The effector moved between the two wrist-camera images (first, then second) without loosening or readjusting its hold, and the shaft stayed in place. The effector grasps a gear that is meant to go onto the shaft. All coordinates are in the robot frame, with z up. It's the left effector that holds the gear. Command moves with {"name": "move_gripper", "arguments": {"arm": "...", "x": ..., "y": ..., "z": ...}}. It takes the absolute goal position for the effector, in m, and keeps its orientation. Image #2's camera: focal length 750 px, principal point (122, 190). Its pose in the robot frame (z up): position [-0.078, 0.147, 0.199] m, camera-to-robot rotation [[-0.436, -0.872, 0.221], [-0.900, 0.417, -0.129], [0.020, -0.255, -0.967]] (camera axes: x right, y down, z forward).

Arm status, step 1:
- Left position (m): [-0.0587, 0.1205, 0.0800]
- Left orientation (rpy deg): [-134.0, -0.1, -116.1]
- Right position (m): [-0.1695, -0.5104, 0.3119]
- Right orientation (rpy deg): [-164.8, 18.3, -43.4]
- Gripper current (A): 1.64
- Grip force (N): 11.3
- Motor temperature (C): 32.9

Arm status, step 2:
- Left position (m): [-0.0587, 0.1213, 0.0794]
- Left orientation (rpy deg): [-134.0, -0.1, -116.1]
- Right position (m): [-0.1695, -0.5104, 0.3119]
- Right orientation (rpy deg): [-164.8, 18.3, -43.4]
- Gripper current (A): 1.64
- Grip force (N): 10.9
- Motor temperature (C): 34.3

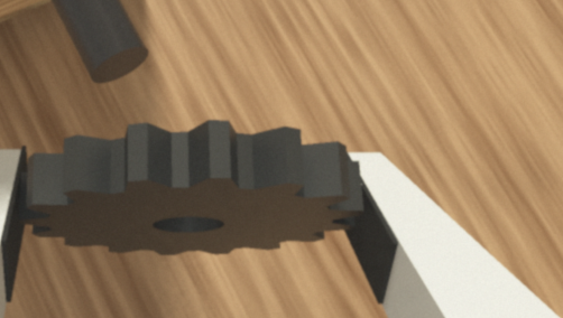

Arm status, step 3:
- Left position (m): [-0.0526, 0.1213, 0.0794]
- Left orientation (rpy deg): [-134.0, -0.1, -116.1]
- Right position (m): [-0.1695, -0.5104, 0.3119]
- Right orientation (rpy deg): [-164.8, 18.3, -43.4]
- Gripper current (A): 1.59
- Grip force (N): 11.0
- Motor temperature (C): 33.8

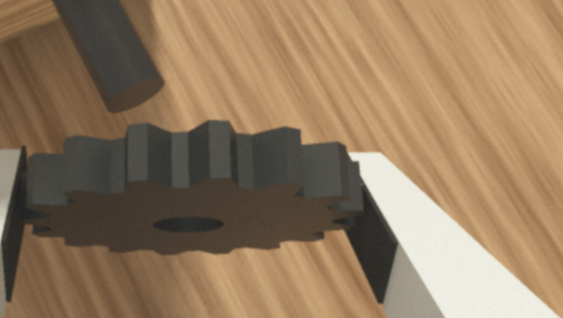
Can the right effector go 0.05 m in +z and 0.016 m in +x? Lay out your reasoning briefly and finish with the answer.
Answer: Now at [-0.1695, -0.5104, 0.3119]
Move by [0.0160, 0.0000, 0.0500]
x: -0.1695 + 0.0160 = -0.1535
y: -0.5104 + 0.0000 = -0.5104
z: 0.3119 + 0.0500 = 0.3619
Final answer: {"name": "move_gripper", "arguments": {"arm": "right", "x": -0.1535, "y": -0.5104, "z": 0.3619}}

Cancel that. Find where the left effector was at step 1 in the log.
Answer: [-0.0587, 0.1205, 0.0800]
